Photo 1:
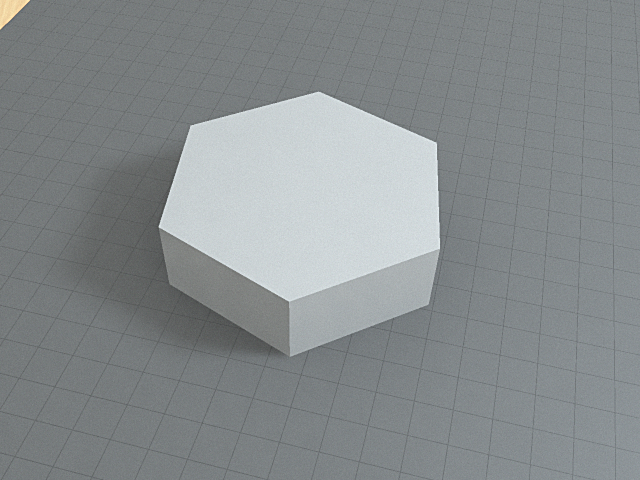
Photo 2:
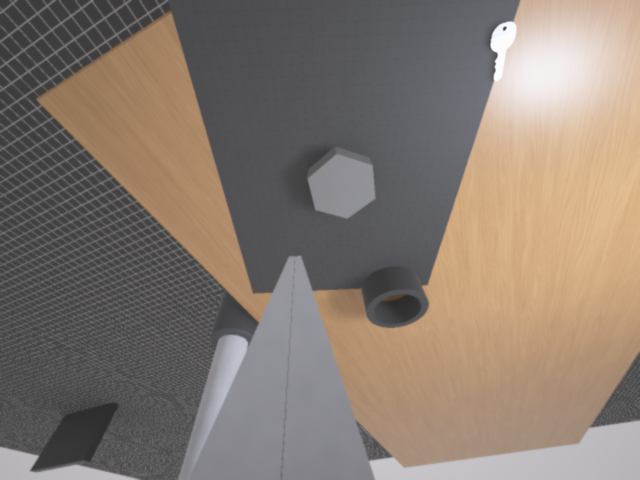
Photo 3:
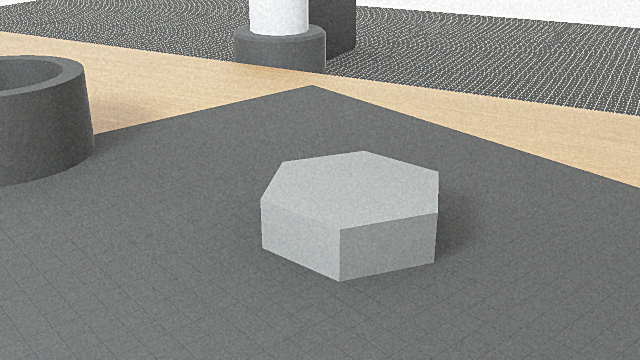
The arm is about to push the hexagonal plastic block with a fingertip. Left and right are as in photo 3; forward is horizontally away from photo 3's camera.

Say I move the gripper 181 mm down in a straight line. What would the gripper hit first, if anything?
Nothing
